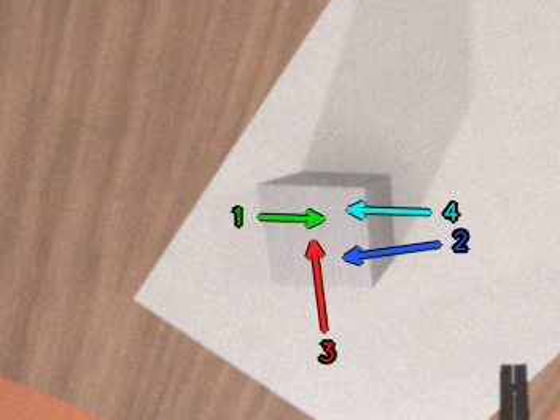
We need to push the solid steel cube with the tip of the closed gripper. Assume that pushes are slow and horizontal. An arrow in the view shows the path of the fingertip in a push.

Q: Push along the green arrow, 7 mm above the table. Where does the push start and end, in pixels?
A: From [260, 217] to [321, 219]

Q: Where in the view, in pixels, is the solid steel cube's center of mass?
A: [335, 226]

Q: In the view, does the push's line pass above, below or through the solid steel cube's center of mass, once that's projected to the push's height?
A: Through it

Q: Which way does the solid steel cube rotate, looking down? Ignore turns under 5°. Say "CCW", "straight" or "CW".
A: straight
